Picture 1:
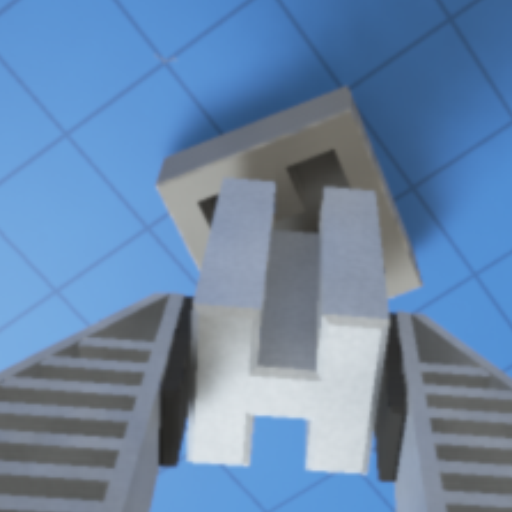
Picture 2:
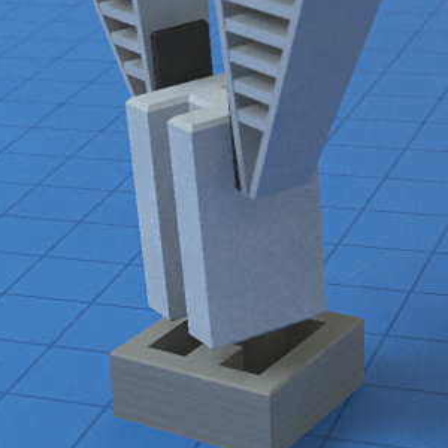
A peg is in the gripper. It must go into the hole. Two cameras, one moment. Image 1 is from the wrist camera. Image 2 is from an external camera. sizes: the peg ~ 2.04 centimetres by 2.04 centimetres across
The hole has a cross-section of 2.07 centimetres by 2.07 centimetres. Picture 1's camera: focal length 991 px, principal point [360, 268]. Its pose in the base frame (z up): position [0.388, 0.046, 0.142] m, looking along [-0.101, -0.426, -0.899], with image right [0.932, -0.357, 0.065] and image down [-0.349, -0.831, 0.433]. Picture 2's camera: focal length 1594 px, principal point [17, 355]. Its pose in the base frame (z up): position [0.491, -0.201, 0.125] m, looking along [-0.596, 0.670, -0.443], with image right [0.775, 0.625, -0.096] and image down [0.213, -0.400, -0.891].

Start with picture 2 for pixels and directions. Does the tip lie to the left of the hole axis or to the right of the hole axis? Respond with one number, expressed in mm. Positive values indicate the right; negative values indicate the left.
0.0
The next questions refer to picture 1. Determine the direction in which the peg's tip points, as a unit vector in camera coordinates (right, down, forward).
[-0.03, -0.46, 0.89]
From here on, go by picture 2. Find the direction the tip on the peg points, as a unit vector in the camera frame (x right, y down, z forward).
[0.14, 0.89, 0.43]
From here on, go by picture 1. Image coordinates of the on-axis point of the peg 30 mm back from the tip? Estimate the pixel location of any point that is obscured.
[286, 367]
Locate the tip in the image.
[293, 249]
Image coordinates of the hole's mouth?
[293, 238]
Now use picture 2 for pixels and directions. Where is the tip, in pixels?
[236, 312]
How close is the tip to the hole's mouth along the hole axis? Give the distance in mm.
3.9 mm
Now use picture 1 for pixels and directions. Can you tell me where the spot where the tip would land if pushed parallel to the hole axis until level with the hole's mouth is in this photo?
[293, 238]
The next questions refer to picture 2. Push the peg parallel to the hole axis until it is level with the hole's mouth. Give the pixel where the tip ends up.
[237, 334]
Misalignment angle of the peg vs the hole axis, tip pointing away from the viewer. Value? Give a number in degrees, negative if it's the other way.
-1
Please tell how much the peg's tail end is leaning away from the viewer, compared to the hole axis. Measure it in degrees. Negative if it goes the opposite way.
1
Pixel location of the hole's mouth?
[237, 334]
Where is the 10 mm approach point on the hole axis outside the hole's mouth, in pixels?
[234, 277]
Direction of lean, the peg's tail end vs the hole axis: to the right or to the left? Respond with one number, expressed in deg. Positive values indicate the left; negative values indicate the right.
3
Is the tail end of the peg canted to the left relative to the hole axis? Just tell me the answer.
Yes
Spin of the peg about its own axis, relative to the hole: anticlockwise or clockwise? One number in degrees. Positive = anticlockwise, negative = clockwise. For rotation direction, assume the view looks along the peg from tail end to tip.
-27
